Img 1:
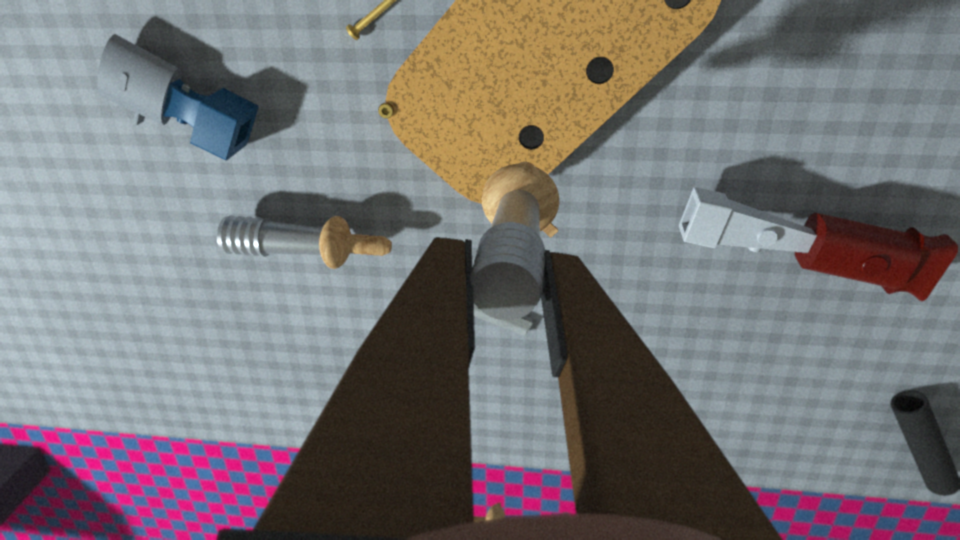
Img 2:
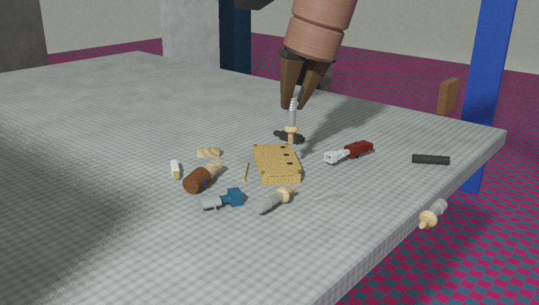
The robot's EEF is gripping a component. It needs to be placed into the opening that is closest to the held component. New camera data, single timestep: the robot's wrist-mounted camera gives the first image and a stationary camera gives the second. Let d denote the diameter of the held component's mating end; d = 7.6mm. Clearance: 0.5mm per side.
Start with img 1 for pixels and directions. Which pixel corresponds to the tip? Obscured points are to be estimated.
(525, 170)

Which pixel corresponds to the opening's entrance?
(531, 137)

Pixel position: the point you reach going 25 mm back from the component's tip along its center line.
(519, 205)

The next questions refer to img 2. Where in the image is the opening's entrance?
(289, 163)

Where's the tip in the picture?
(290, 144)

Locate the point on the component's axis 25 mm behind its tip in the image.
(291, 126)

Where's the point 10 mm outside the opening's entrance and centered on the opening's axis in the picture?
(290, 156)

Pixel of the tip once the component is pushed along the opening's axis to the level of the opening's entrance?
(289, 163)

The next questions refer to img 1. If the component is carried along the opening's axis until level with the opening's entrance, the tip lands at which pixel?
(531, 137)

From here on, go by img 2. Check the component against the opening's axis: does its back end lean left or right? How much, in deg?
0 degrees

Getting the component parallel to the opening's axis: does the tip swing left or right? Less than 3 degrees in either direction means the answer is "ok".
ok
